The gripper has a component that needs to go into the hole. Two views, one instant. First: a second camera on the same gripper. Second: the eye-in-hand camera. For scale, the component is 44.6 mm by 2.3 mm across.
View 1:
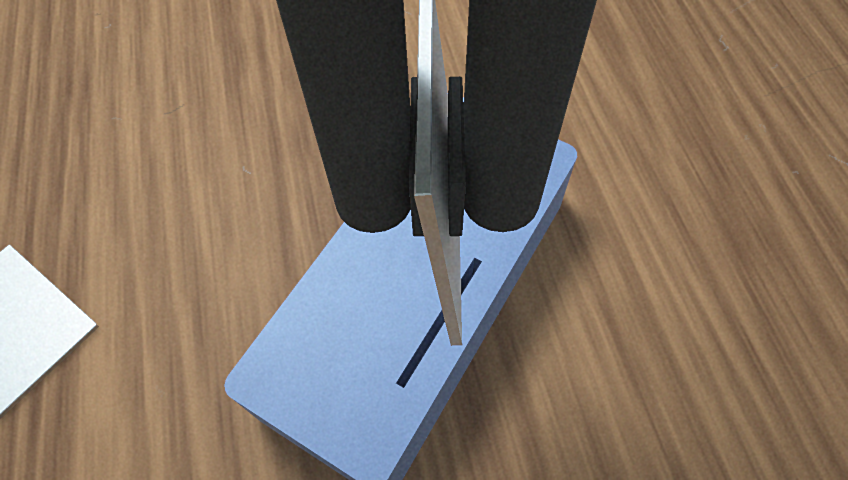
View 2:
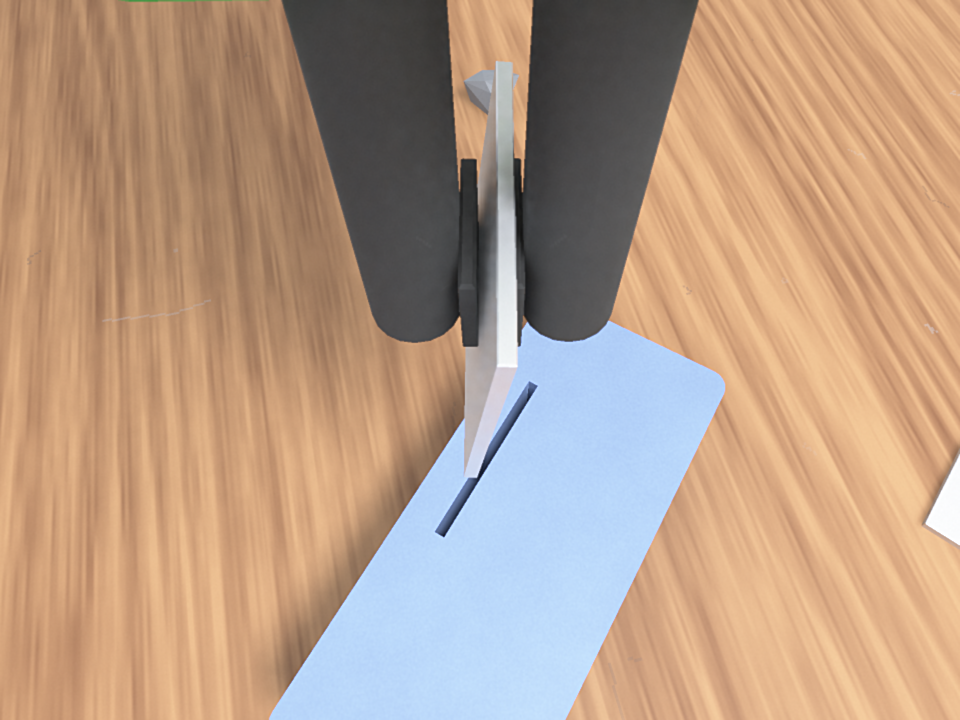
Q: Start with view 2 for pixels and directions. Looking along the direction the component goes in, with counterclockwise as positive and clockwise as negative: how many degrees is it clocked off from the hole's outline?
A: 31°
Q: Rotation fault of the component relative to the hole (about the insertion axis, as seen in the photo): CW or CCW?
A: CCW
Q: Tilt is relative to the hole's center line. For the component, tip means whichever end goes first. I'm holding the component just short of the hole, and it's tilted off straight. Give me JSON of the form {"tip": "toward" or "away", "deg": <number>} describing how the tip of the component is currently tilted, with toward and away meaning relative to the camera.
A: {"tip": "away", "deg": 5}
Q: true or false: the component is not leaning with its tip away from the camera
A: false
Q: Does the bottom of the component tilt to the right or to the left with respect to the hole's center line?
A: left
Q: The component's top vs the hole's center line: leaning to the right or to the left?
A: right
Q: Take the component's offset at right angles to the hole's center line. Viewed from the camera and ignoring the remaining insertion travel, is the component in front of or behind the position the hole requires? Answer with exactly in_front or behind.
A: behind
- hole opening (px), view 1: [441, 319]
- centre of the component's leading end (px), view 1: [454, 251]
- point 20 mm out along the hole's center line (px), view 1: [441, 291]
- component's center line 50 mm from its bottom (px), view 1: [425, 79]
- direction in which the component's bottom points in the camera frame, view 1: [0.13, 0.53, 0.84]
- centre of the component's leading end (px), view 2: [471, 360]
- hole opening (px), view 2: [488, 455]
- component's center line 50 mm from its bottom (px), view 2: [505, 201]
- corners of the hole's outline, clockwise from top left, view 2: [528, 381], [538, 385], [444, 537], [434, 531]
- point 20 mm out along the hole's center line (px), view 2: [488, 423]
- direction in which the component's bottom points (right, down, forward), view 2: [-0.09, 0.39, 0.92]
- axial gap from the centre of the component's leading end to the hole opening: 46.5 mm
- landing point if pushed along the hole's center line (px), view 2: [476, 448]
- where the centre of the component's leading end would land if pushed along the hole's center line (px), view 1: [451, 325]
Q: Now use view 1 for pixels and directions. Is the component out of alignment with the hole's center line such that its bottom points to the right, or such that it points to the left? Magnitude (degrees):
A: right, 7°
